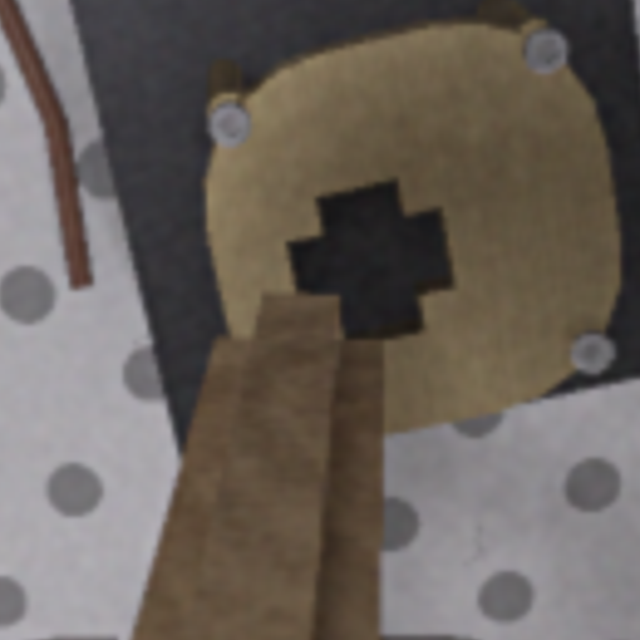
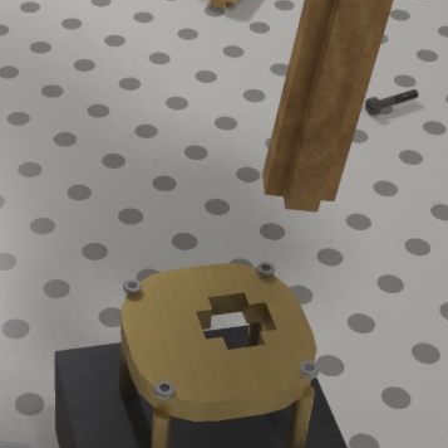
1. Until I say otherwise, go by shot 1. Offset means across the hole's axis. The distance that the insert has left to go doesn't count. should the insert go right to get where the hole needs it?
yes
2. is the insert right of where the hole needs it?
no
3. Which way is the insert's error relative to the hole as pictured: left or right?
Left
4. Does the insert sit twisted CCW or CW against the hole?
It sits twisted 13° CW.
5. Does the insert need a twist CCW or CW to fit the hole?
It needs a 13° twist CCW.
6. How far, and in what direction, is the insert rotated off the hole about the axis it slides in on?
13 degrees clockwise
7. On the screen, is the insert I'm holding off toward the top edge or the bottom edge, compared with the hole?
bottom
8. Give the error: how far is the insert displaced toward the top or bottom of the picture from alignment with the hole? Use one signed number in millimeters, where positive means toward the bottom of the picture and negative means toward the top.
+1.3 mm
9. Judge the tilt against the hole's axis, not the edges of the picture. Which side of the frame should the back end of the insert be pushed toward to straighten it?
Right
